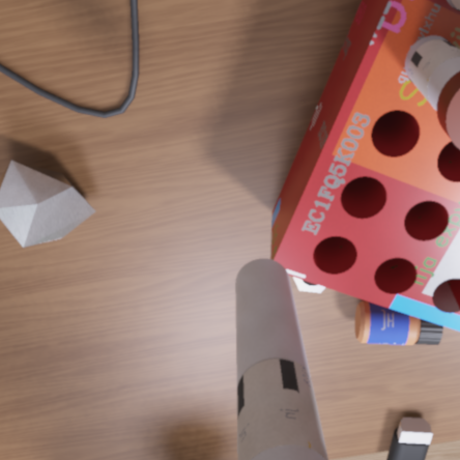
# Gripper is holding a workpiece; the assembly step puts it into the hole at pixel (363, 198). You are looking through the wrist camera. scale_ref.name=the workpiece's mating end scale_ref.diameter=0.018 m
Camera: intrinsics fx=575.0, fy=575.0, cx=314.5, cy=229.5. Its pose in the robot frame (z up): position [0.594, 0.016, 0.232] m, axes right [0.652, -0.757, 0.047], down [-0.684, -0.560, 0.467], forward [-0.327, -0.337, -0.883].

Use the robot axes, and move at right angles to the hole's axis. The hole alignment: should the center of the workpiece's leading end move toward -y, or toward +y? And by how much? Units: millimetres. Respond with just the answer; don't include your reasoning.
-y, 23.3 mm

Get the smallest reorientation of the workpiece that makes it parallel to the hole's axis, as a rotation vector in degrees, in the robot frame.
[0, -8, 0]

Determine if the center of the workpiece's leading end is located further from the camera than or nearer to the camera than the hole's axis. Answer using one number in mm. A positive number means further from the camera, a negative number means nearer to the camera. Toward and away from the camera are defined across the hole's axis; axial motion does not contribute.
+5.6

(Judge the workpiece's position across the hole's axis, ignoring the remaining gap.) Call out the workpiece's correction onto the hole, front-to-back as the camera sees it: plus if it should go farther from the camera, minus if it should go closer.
-5.6 mm

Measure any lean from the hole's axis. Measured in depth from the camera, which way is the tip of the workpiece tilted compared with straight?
Away from the camera

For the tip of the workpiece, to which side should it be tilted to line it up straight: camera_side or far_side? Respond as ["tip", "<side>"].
["tip", "camera_side"]

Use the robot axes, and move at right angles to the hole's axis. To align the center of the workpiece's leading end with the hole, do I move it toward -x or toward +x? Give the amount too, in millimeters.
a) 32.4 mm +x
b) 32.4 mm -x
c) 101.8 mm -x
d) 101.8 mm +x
a

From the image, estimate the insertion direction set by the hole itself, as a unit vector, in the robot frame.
[0.00, 0.00, -1.00]

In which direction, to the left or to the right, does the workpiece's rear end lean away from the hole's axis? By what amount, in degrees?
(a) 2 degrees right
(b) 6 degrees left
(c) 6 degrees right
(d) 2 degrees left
c

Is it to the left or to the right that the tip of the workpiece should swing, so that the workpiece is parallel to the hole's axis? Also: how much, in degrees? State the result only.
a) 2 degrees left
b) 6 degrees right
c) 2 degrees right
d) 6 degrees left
b

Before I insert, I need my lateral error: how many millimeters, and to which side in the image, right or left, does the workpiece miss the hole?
39.5 mm, left

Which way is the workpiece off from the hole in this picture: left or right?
left

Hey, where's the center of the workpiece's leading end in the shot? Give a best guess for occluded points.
[262, 281]

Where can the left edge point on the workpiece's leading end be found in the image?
[238, 285]

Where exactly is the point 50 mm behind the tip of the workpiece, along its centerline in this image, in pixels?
[272, 370]

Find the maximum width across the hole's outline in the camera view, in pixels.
47 px

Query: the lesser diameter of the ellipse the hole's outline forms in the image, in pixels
42 px

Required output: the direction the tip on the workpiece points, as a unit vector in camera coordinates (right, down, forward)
[-0.13, -0.36, 0.92]

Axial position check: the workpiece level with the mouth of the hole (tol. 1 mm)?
no

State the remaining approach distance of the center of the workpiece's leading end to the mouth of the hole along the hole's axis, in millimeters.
44.4 mm

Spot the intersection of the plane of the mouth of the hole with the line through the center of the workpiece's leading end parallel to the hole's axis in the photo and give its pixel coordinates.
[266, 221]
